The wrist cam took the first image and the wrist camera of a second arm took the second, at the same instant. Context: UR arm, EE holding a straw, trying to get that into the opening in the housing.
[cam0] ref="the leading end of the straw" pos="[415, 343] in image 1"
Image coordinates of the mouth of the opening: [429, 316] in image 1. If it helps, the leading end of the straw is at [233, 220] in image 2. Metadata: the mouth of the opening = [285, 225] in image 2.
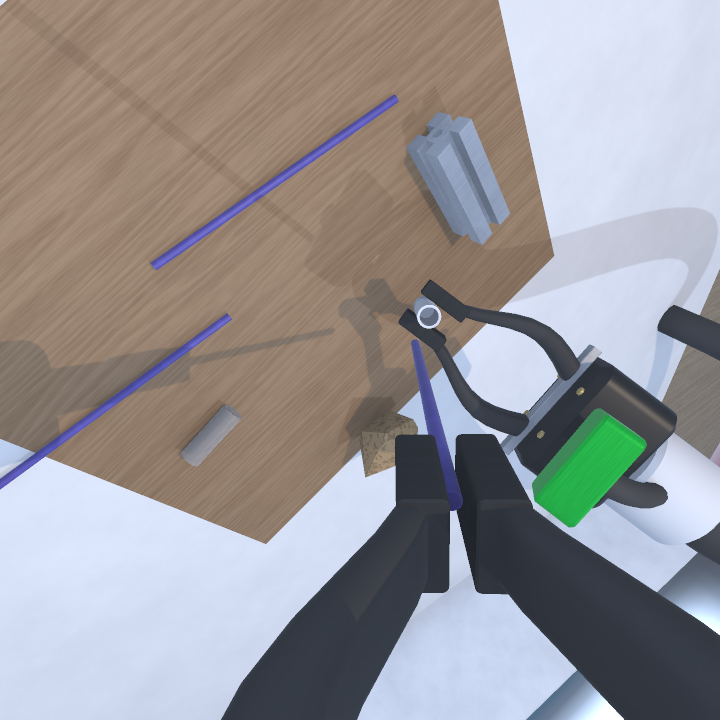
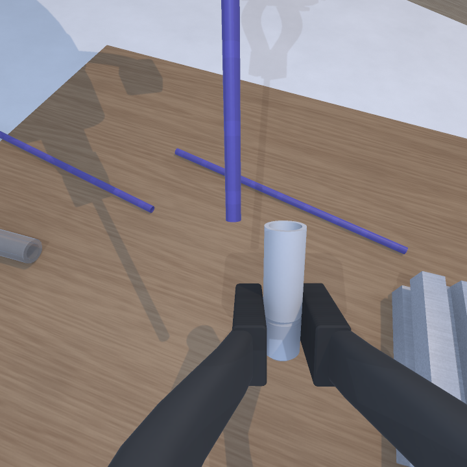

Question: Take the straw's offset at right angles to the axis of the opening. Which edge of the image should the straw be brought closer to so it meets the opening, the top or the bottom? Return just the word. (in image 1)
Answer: top
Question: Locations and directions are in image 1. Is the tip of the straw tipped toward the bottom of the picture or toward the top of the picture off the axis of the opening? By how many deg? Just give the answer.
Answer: 0°
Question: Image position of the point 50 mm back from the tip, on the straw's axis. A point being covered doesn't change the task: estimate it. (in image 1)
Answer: [420, 365]
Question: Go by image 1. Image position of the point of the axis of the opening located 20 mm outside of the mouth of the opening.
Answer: [432, 322]
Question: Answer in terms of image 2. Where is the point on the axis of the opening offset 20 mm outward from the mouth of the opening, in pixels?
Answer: [287, 161]
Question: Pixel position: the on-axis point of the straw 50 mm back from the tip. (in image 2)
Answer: [230, 34]
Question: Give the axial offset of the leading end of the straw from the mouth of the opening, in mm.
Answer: 3 mm
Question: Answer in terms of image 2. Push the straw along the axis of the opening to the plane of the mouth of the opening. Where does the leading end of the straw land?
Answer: [233, 228]
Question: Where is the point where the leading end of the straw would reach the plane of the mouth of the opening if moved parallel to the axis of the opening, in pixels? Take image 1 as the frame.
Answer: [414, 342]
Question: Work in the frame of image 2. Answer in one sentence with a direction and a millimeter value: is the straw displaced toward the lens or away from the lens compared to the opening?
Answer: It is displaced 3 mm toward the lens.
